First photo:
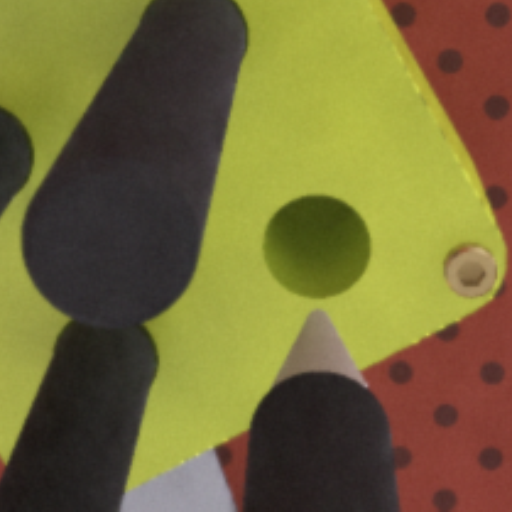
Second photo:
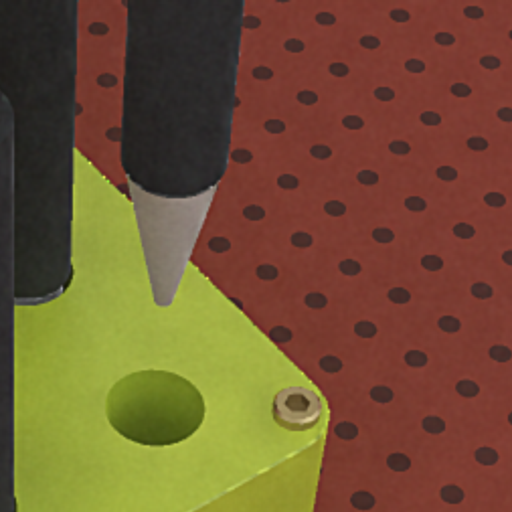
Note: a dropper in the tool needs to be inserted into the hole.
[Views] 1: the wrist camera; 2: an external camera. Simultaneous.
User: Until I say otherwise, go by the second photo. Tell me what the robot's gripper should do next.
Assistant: It's lined up and straight, so slide it straight in.
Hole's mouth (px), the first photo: (316, 246)
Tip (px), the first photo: (318, 319)
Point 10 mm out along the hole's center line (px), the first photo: (317, 279)
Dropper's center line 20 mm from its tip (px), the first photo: (319, 412)
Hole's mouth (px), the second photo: (155, 407)
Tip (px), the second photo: (163, 300)
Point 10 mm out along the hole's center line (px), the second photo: (158, 357)
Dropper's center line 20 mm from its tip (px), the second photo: (172, 185)
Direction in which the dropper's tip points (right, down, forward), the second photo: [-0.05, 0.60, 0.80]
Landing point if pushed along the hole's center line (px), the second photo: (155, 407)
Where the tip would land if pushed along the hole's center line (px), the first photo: (317, 246)
